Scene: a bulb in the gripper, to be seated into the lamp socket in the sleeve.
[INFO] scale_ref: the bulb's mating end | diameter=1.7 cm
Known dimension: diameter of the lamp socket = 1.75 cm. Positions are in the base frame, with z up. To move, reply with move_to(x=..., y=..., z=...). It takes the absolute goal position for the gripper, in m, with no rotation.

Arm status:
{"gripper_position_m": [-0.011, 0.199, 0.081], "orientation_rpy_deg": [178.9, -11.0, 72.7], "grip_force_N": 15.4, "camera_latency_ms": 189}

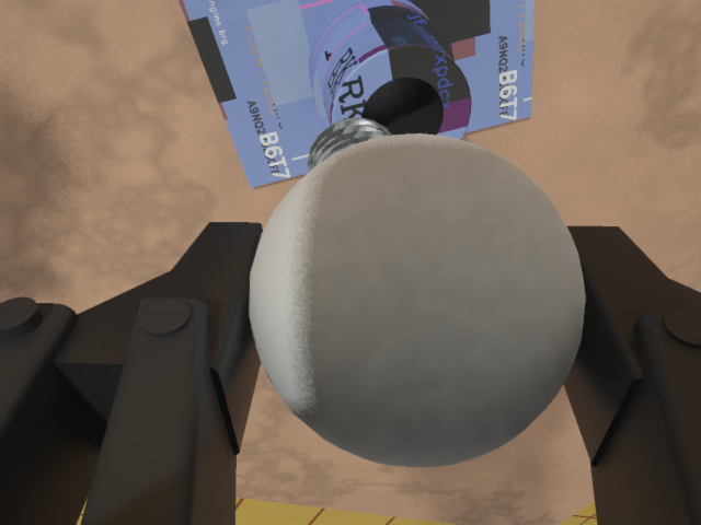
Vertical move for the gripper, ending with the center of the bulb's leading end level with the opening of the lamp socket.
move_to(x=-0.011, y=0.199, z=0.065)
